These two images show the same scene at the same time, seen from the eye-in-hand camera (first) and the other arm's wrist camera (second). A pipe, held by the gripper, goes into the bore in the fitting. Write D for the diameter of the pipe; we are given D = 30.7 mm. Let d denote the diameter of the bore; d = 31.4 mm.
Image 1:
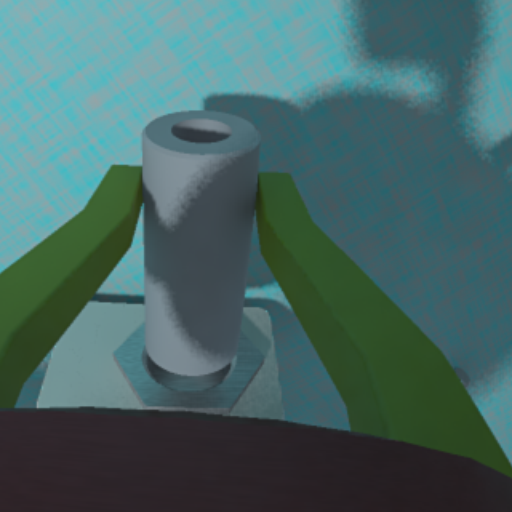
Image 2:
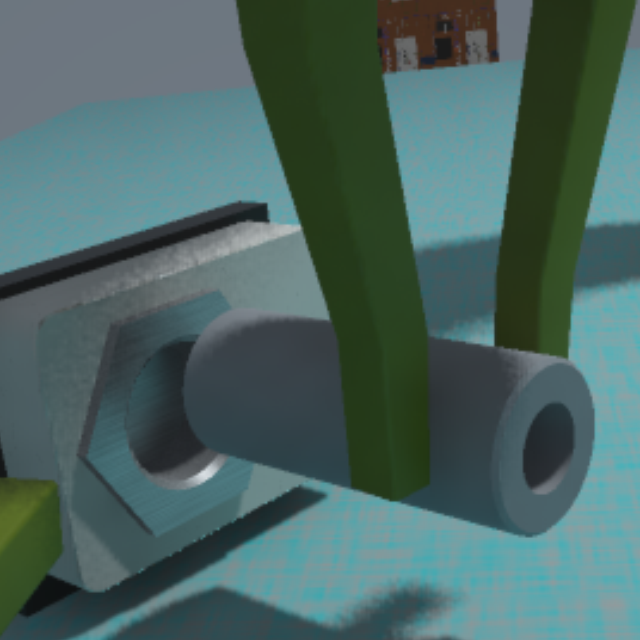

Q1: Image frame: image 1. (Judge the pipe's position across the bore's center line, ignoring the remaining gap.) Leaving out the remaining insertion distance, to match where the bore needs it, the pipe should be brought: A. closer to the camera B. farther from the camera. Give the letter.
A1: B
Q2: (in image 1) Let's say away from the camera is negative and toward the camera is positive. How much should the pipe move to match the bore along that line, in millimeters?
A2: -10.4 mm
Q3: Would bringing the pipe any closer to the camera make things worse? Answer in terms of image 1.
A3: Yes
